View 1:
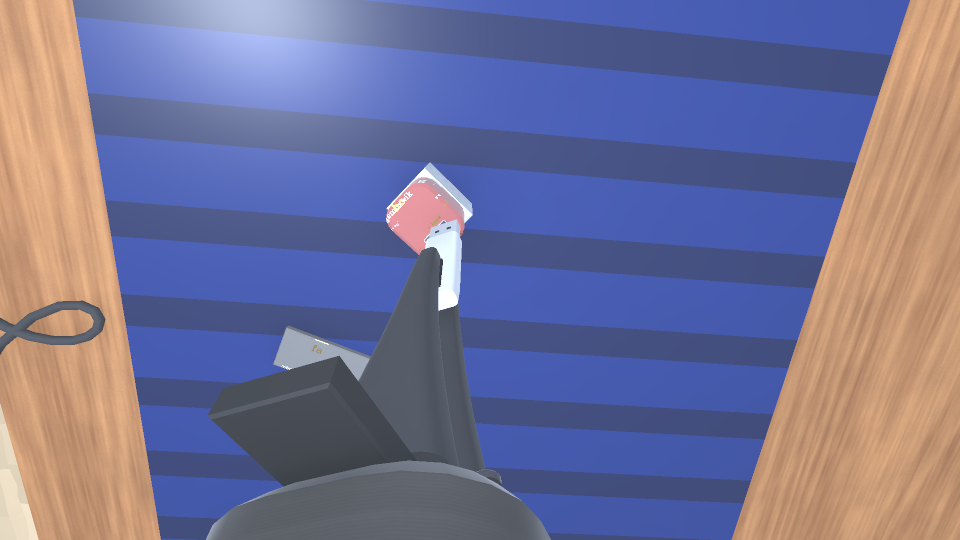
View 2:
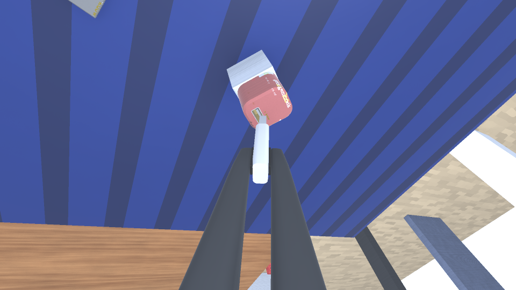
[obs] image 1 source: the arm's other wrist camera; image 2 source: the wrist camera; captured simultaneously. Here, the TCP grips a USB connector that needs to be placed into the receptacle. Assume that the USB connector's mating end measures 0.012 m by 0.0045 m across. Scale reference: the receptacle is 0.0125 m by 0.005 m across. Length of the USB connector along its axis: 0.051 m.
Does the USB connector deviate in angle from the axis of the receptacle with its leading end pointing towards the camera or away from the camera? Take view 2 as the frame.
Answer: Away
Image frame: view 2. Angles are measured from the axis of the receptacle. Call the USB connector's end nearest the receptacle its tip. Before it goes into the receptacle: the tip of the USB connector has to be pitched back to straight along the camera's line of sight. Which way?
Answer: Toward the lens
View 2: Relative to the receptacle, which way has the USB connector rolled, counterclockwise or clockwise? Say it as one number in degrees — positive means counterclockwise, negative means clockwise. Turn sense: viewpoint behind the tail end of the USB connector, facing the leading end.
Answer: -25
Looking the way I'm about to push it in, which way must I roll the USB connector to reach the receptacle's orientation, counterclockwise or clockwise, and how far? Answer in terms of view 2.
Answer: Counterclockwise, 25°.
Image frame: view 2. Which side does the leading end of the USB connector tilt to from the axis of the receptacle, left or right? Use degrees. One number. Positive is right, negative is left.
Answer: 12
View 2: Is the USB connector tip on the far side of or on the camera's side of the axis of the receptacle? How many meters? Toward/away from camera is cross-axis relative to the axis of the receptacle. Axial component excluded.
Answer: Far side, 0.0050 m
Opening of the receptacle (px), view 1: [438, 234]
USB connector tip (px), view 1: [445, 227]
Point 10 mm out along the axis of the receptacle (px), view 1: [436, 240]
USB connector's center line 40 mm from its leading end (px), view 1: [439, 282]
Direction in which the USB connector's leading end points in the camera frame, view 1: [-0.01, -0.56, 0.83]
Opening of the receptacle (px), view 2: [258, 116]
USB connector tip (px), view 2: [262, 123]
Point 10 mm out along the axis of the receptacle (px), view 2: [262, 124]
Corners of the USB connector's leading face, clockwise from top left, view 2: [259, 115], [266, 115], [266, 131], [259, 131]
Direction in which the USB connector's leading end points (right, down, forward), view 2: [0.04, -0.56, 0.83]
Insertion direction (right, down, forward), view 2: [-0.22, -0.63, 0.74]
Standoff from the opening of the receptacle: 0.0027 m
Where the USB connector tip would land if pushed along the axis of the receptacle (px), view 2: [261, 121]
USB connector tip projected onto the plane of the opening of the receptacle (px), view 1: [445, 226]
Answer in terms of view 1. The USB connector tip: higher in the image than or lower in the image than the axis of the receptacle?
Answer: Higher
